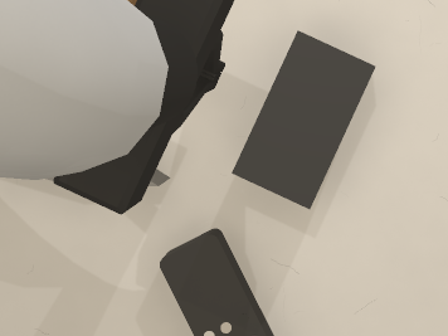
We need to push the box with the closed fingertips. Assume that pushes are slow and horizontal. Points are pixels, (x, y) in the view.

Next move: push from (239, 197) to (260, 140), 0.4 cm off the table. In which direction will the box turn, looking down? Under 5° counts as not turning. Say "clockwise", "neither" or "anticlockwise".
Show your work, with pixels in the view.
In the view, it goes mostly up.
The center of mass is at (305, 116).
The push's line passes left of the center of mass.
Pushing up, left of the center of mass, turns it clockwise.
Answer: clockwise
